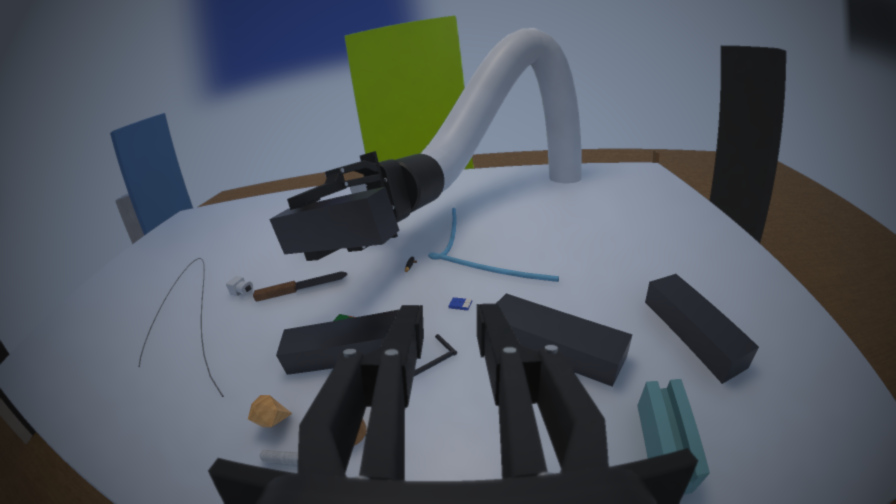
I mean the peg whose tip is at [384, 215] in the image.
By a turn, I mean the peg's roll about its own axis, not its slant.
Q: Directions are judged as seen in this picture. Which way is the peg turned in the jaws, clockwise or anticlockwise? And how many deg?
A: anticlockwise, 6°
